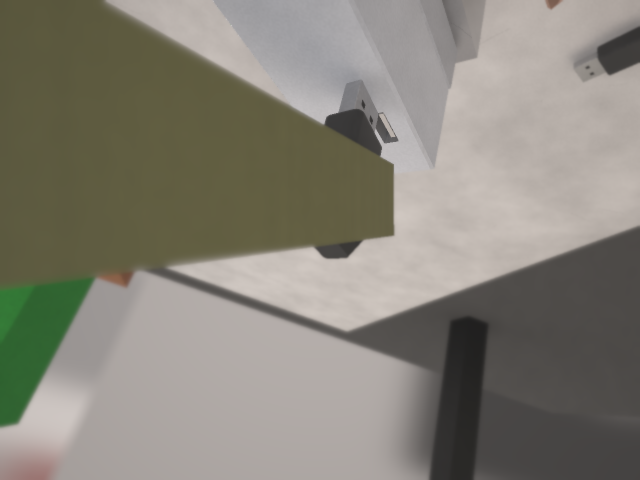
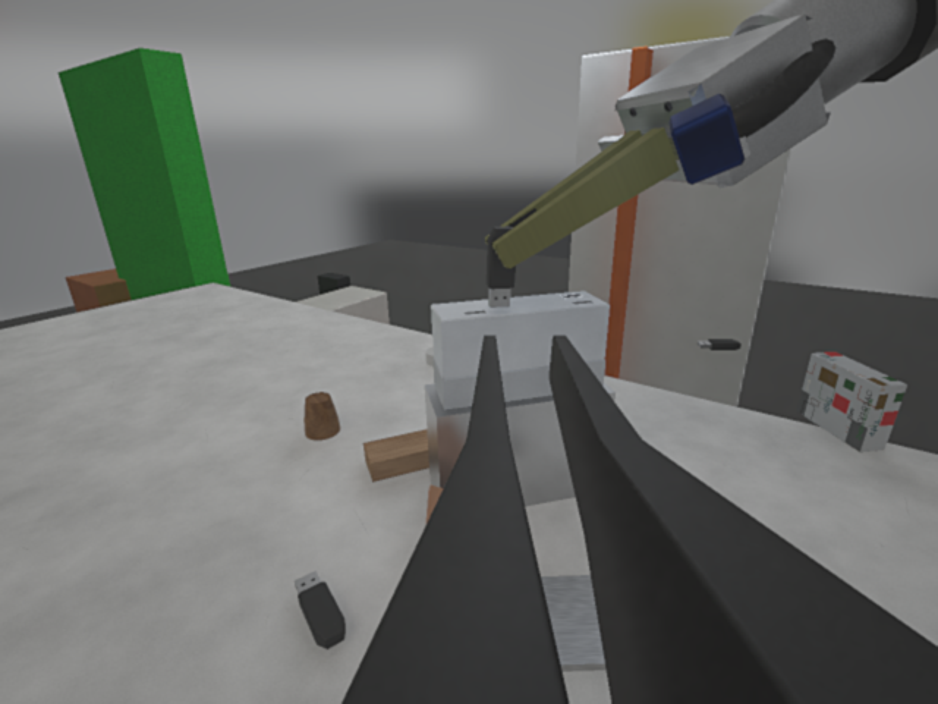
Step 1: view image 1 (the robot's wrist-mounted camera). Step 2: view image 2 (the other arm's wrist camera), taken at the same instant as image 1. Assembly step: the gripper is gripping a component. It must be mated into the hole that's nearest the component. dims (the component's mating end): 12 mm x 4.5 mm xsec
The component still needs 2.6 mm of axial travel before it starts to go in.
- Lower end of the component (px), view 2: [499, 306]
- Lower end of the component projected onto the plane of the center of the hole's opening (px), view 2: [499, 310]
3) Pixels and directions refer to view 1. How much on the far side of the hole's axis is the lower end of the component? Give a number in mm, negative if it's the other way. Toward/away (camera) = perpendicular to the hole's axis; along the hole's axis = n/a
-11.9
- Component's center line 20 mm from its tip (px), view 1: [349, 157]
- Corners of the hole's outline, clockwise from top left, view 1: [367, 115], [383, 111], [399, 141], [384, 143]
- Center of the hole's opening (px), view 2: [475, 312]
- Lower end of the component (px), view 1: [362, 98]
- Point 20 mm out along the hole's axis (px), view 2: [474, 278]
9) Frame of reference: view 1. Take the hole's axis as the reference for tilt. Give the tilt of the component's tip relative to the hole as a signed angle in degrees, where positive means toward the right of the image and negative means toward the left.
-2.5°
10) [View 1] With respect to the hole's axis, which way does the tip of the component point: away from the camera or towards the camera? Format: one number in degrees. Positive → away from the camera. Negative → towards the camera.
3.6
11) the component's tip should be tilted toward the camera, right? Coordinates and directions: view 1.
yes
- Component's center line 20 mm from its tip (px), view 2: [500, 272]
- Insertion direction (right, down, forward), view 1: [0.26, -0.87, 0.41]
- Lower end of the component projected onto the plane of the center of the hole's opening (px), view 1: [364, 91]
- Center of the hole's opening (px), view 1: [383, 128]
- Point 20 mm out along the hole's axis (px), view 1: [369, 185]
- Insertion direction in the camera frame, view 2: [0.02, 0.93, 0.38]
